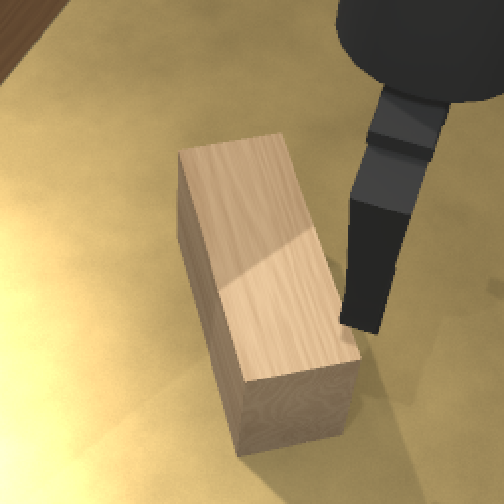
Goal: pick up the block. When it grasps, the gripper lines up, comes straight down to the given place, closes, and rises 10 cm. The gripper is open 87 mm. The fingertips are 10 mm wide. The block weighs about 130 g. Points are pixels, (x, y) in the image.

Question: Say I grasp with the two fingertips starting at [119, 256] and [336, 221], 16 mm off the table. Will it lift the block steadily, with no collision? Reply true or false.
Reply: true
